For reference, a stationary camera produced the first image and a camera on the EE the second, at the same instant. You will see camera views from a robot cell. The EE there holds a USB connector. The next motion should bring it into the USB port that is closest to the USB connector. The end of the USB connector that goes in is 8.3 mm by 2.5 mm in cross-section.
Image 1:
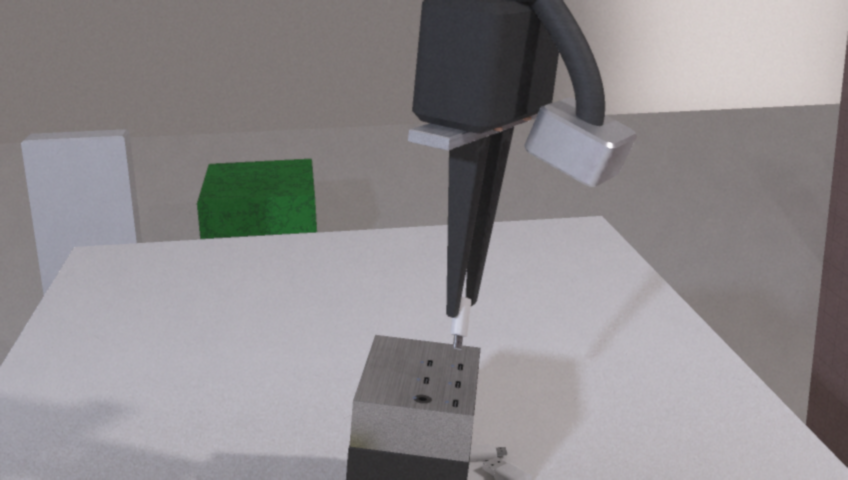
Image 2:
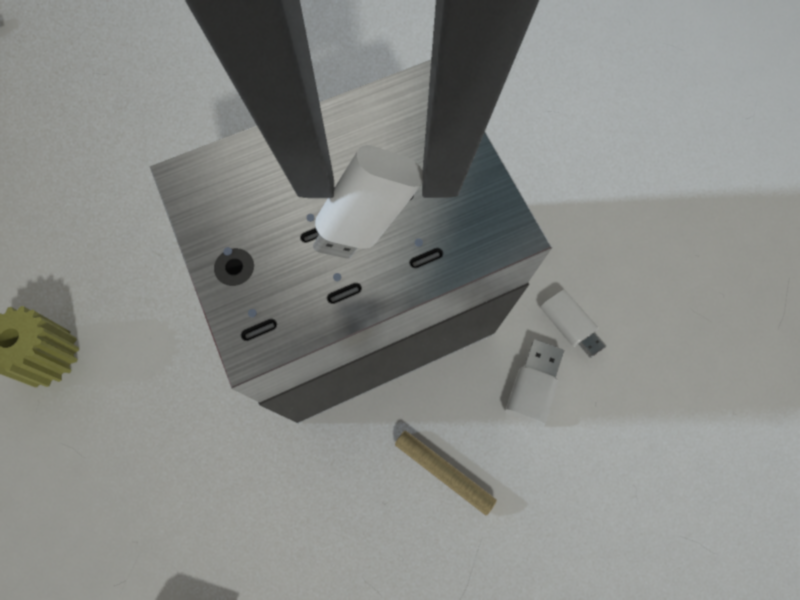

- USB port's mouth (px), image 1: [458, 384]
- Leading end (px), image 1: [457, 348]
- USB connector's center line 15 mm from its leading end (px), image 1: [460, 320]
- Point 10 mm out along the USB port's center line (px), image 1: [459, 367]
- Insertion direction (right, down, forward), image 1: [-0.09, 0.94, 0.33]
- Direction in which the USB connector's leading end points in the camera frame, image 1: [-0.12, 0.97, -0.19]
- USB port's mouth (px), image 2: [344, 293]
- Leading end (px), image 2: [332, 251]
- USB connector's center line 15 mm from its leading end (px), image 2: [362, 207]
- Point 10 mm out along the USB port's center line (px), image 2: [340, 279]
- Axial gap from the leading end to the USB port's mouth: 20.4 mm
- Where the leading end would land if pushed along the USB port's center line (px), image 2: [341, 283]
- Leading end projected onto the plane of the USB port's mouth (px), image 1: [453, 383]

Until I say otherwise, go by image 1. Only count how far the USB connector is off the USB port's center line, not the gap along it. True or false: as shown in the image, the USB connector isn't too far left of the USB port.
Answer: False

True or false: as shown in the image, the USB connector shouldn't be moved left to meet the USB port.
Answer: True

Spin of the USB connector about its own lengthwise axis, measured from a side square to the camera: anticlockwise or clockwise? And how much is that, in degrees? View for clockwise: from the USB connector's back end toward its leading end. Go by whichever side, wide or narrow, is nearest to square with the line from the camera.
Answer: Hard to tell from this view: probably between 47 degrees clockwise and 17 degrees clockwise. I'd look again from closer, or from another side.

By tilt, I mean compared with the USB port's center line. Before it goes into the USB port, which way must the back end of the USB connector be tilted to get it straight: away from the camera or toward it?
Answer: The back end must be tilted 30° toward the camera.

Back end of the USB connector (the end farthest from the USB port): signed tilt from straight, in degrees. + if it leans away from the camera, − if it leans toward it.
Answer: 30°

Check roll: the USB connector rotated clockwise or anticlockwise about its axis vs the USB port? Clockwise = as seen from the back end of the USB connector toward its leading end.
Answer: Clockwise

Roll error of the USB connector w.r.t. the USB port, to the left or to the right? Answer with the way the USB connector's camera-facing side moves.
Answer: Left
